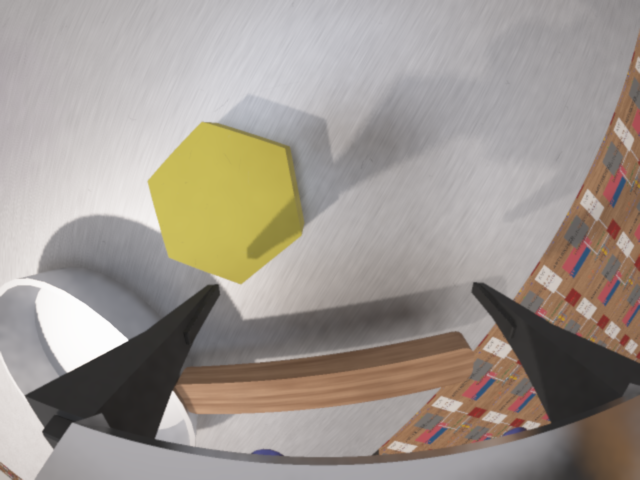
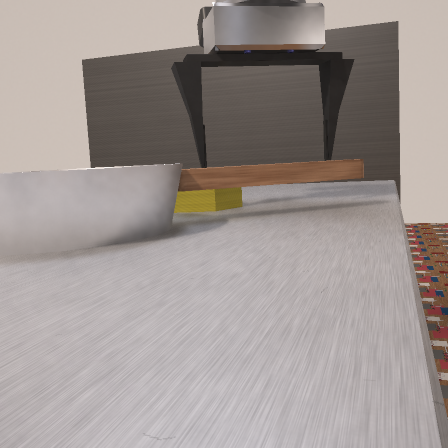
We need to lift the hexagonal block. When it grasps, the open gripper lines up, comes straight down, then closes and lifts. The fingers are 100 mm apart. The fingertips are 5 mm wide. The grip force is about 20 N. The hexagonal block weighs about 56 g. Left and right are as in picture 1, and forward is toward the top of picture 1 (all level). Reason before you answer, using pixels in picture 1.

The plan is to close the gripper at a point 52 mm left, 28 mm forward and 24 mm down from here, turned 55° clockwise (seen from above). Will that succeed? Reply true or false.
Open fingertips: [159, 114] and [293, 291]
Their height above the table: 11 mm
Way in: clear.
The fingers overlap it by 8 mm from their tips.
Width at the pads: 61 mm
Once gripped, the pads press on it about 5° from head-on.
Weight: about 56 g
Center of mass: [226, 201], 2 mm horizontally from the middle of where it's gripped
The pads can hold that.
Answer: true
